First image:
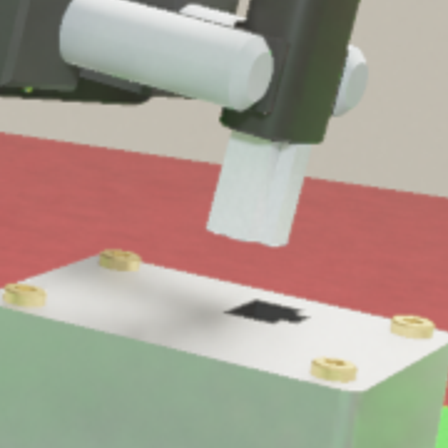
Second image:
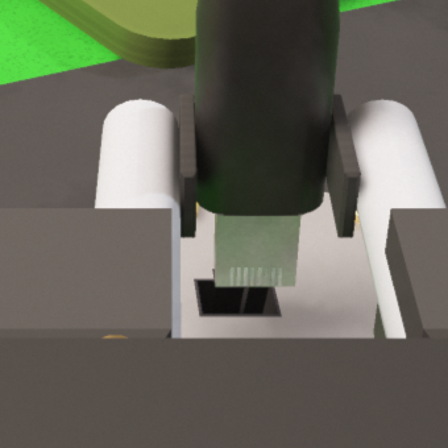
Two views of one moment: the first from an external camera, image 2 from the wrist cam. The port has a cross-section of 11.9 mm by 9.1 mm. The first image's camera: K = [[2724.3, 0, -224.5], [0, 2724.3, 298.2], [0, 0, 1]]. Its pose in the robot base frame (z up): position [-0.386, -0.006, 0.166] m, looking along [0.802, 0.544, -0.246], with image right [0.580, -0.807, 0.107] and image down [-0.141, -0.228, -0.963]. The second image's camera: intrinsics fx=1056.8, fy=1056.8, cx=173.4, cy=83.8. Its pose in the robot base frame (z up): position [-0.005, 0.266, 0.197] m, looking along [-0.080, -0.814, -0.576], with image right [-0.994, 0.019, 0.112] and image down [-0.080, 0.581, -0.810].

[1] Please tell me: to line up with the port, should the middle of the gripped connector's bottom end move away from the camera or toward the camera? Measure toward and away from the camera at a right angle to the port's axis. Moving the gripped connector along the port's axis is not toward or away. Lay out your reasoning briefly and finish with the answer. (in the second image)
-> The second image: lower end at [253, 272], port at [237, 297]
The first image: lower end at [244, 235], port at [264, 311]
Let g be the gap along the axis, d the offset away from the second image's camera, and s the offset to the right in the second image
s ≈ 1.7 mm
In the second image it looks 4.1 mm out along the axis: 0.7 g + 0.72 d - 0.01 s = 4.1
In the first image it looks 10.4 mm out along the axis: 0.97 g - 0.14 d - 0.18 s = 10.4
Solving: g = 10.4 mm, d = -4.4 mm
=> Away
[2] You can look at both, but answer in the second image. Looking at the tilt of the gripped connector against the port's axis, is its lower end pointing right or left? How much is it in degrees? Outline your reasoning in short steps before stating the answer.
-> Lower end at [253, 272]
30 mm back along its center line: [262, 102]
If it were straight, that would be at [289, 111]
The difference has a component of 27.5 px left
At about 7.6 px/mm, that's 27.5 / 7.6 = 3.6 mm
Its back end leans asin(3.6 / 30) = 7° that way, so its lower end points right
=> 7° right
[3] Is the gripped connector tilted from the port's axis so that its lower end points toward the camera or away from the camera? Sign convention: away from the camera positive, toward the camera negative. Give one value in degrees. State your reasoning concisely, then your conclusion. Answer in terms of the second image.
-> Lower end at [253, 272]
30 mm back along its center line: [262, 102]
If it were straight, that would be at [289, 111]
The difference has a component of 4.2 px away from the camera
At about 4.38 px/mm, that's 4.2 / 4.38 = 1.0 mm
Its back end leans asin(1.0 / 30) = 2° that way, so its lower end points toward the camera
=> -2
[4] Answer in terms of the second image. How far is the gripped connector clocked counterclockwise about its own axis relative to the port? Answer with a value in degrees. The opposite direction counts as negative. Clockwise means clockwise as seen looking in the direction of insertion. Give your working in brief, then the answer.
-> Across its lower end, its midline runs from [214, 272] to [292, 272]
Matched to the port, that would run from [214, 275] to [292, 269]
So it's rolled about 6° clockwise
=> -6
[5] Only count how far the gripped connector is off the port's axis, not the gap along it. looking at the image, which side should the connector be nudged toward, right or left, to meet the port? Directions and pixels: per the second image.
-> left
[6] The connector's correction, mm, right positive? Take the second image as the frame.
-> -1.7 mm
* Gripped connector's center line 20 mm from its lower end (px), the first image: [279, 100]
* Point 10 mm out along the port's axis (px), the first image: [275, 244]
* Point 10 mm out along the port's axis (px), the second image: [246, 251]
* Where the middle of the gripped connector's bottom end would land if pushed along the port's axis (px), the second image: [243, 320]
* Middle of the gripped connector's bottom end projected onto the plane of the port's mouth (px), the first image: [233, 304]
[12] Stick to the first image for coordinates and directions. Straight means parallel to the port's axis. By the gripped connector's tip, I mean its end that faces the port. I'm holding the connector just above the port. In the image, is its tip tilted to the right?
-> No
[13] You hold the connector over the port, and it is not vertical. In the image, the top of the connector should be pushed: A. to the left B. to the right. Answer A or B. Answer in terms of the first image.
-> A
